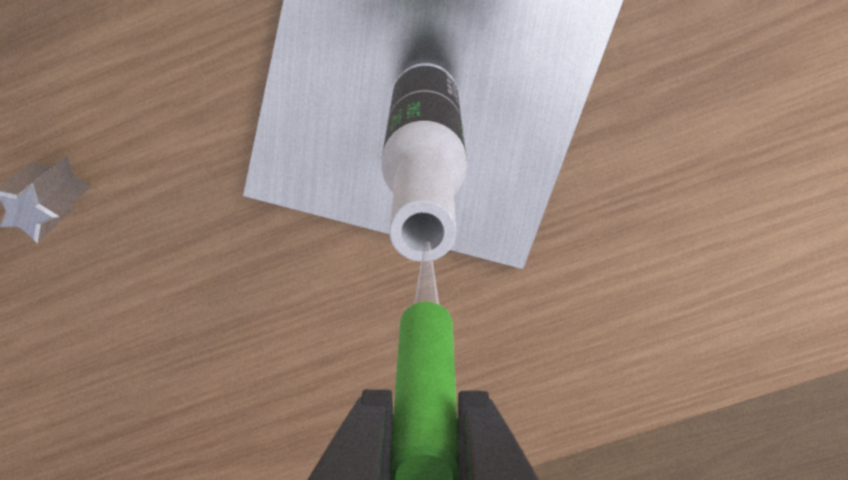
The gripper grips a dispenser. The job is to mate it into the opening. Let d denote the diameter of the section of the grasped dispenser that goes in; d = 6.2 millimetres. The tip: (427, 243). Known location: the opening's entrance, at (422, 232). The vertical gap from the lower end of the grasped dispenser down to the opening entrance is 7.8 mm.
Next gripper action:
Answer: It's lined up and straight, so slide it straight in.

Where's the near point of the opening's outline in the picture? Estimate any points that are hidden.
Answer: (423, 212)

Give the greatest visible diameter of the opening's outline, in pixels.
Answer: 43 px

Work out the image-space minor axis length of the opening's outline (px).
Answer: 39 px

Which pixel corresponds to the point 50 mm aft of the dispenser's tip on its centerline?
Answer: (425, 354)

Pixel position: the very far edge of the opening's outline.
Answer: (422, 251)

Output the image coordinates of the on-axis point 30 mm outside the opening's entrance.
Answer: (421, 287)

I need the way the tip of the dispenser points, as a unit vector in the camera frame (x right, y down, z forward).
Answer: [0.01, -0.41, 0.91]

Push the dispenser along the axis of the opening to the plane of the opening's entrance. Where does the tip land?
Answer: (427, 230)

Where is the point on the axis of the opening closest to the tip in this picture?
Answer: (422, 245)
